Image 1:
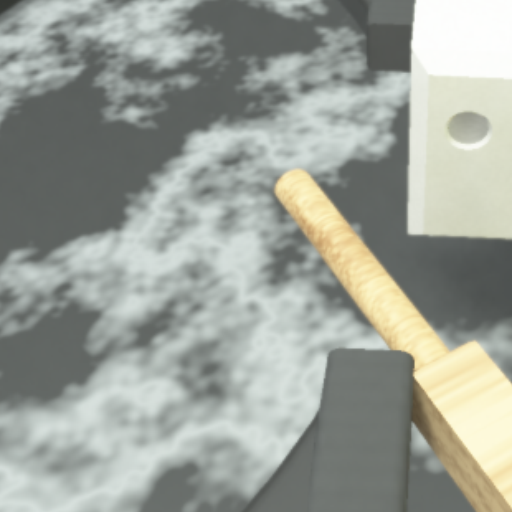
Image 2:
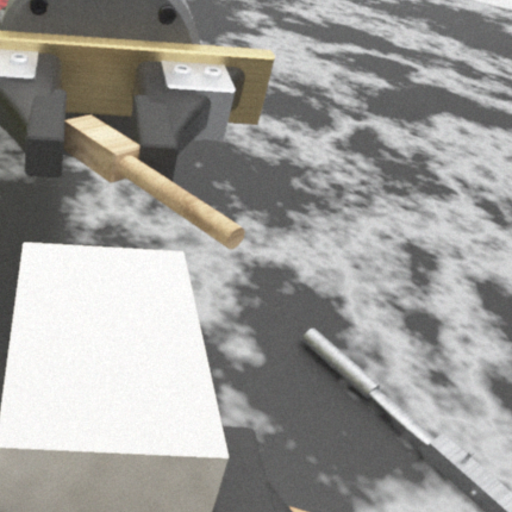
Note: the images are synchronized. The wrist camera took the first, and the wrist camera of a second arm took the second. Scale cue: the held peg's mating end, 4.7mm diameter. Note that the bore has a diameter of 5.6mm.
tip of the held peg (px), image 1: (292, 185)
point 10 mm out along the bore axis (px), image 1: (468, 178)
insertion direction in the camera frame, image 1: [0.02, -0.63, 0.78]

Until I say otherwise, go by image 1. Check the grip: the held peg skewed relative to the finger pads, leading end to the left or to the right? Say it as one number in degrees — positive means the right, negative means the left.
-34.7
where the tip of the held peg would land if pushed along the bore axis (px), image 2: (254, 292)

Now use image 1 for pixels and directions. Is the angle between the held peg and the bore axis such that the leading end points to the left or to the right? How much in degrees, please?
left, 34.6°

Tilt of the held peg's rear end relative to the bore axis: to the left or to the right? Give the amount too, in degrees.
right, 34.6°
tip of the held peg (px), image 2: (235, 238)
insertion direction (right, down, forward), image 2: [0.00, 0.56, -0.83]
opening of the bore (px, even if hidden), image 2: (121, 297)
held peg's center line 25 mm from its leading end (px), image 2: (149, 181)
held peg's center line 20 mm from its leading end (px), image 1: (374, 291)
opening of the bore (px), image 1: (468, 130)
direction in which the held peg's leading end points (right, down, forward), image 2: [0.57, 0.48, -0.67]
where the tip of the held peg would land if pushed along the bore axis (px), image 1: (310, 107)
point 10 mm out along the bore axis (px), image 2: (119, 261)
